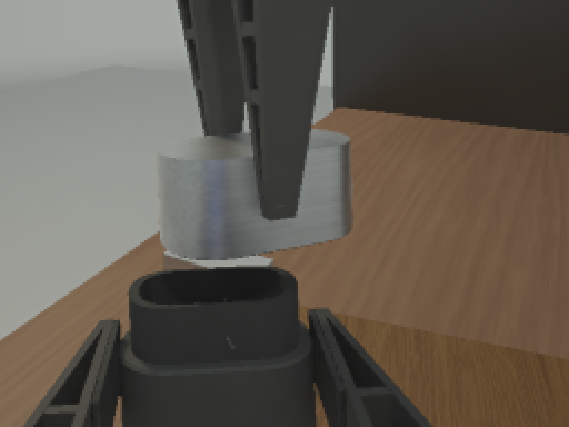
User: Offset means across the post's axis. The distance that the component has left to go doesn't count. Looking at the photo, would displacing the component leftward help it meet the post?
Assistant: Yes

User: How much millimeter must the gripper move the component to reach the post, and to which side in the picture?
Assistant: 10 mm to the left

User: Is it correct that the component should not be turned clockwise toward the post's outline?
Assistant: No

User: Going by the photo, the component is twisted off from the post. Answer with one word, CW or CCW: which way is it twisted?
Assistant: CCW
